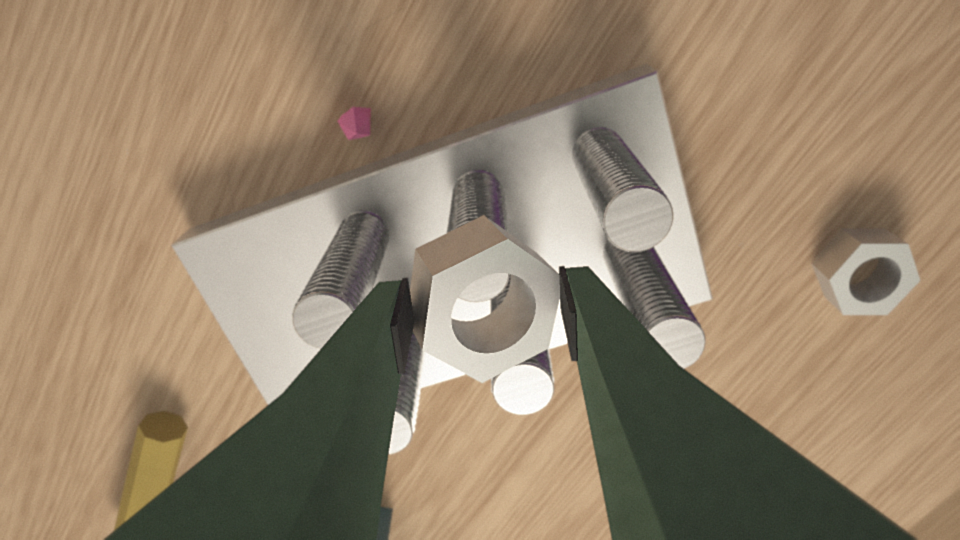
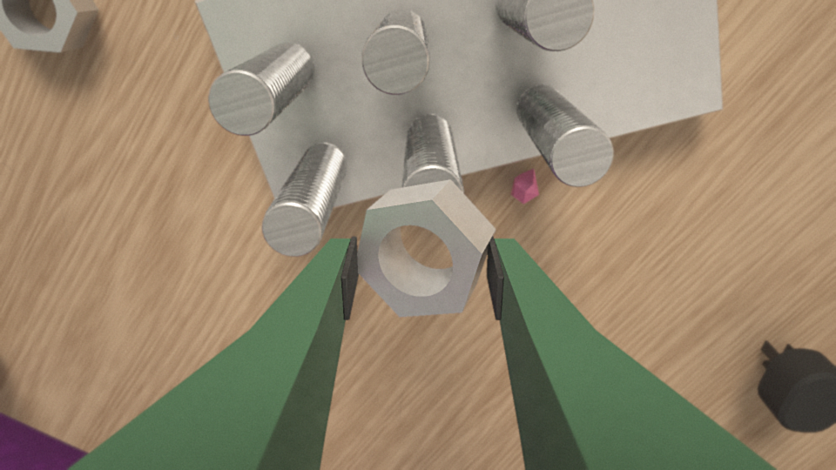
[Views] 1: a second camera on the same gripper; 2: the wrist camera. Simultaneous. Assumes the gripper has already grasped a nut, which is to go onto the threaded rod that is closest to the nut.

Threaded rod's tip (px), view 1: [476, 273]
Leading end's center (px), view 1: [472, 284]
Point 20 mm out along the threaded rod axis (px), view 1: [475, 306]
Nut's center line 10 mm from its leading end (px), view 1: [484, 301]
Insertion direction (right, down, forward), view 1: [0.00, -0.42, 0.91]
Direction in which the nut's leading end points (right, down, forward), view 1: [-0.32, -0.39, 0.87]
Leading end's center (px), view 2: [434, 236]
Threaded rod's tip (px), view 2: [432, 195]
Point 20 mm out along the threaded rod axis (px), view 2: [433, 220]
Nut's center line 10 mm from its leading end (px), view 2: [423, 250]
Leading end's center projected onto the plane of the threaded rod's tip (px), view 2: [433, 212]
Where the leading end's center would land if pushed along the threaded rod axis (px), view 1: [473, 255]
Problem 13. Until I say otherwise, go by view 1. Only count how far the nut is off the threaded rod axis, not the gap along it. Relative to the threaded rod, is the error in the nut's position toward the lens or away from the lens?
Toward the lens
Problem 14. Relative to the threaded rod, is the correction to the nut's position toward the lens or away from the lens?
Away from the lens
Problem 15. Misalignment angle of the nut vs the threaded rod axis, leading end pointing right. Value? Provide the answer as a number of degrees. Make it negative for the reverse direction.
-19
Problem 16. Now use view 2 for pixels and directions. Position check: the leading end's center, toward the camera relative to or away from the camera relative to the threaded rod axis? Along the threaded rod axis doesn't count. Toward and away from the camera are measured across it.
Away
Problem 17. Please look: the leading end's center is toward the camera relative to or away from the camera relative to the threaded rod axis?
Away
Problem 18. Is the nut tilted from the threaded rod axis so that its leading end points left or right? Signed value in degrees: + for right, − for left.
19
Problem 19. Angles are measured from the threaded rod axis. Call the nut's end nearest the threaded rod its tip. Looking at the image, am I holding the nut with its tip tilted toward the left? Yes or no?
No
